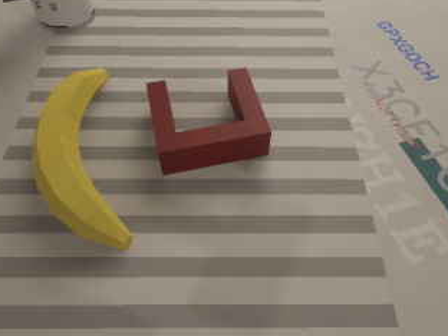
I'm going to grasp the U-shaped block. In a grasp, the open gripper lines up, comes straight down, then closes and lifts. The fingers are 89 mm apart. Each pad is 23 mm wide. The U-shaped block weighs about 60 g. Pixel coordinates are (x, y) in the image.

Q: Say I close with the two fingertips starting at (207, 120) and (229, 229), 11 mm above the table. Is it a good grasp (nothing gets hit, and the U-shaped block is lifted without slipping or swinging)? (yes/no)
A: yes
